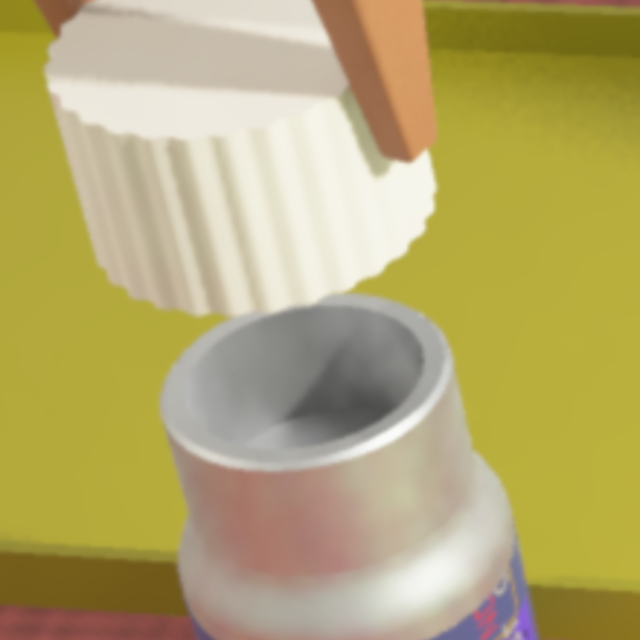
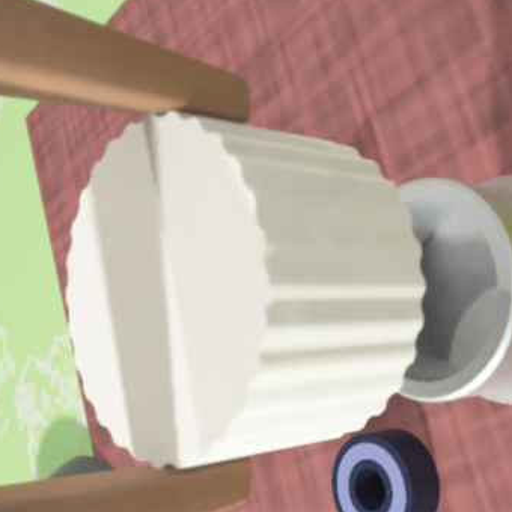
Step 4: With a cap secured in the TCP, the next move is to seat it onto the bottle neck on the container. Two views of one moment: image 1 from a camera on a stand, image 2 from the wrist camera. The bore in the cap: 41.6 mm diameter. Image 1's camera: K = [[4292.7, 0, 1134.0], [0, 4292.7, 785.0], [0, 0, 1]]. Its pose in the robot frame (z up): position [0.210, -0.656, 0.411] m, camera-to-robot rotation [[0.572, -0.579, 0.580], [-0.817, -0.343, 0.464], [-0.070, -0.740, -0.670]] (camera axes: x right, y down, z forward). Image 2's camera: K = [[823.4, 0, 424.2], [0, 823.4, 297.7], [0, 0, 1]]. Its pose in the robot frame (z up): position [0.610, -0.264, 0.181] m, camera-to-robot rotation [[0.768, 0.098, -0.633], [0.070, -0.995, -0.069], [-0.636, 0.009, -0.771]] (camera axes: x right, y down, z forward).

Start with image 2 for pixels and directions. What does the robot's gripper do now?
It's lined up and straight, so slide it straight on.
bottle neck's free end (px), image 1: [304, 375]
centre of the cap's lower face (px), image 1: [265, 215]
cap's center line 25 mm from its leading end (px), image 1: [225, 53]
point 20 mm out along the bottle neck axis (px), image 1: [275, 255]
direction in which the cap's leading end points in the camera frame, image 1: [0.07, 0.74, 0.67]
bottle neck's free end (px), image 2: [421, 290]
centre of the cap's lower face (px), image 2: [311, 290]
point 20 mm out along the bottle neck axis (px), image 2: [341, 290]
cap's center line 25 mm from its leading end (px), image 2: [167, 290]
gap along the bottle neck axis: 26 mm
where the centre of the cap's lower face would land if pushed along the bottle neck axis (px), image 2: [421, 290]
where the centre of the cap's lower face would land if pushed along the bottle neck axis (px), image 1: [304, 375]
